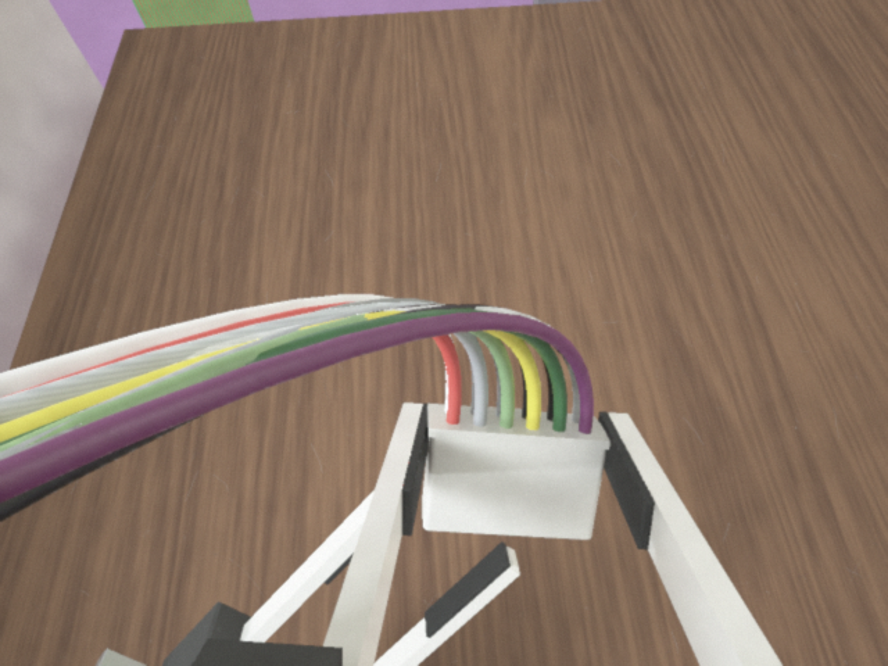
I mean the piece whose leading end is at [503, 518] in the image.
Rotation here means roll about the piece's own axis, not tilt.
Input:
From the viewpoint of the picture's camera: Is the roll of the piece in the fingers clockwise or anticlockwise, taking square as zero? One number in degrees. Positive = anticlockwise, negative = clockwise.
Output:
6
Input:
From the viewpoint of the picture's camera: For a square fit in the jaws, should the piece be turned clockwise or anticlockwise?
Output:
Clockwise
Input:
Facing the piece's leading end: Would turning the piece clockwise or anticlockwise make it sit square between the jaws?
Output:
Anticlockwise
